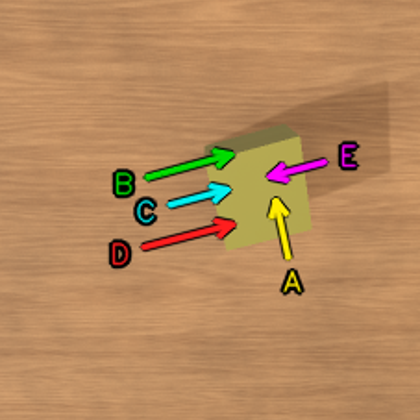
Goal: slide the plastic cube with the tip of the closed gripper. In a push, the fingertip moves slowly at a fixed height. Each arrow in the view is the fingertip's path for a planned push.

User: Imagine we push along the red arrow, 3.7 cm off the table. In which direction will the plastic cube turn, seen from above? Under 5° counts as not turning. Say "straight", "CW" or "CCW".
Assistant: CCW
